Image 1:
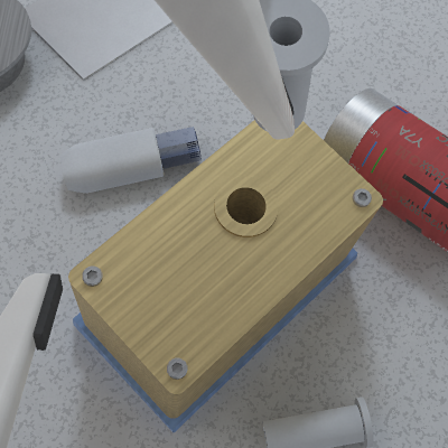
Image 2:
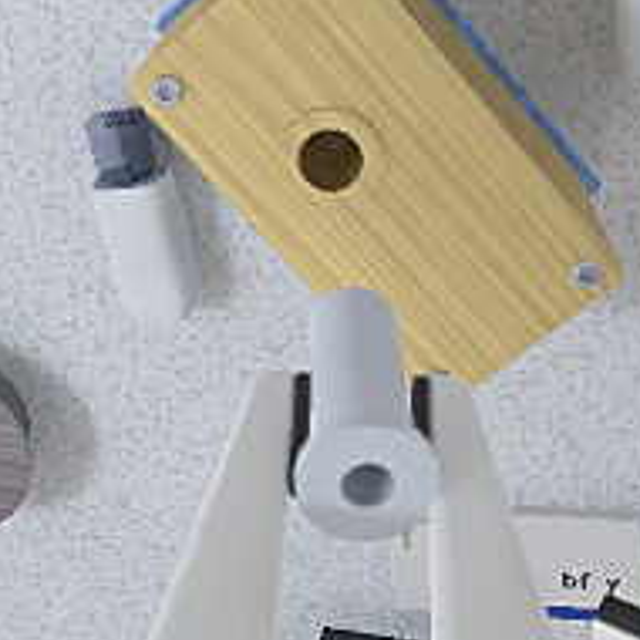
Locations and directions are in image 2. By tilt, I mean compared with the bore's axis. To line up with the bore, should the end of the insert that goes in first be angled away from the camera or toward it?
away
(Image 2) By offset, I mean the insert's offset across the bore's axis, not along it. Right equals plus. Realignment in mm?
-5.2 mm
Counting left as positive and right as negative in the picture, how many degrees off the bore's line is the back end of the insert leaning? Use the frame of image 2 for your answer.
-4.4°
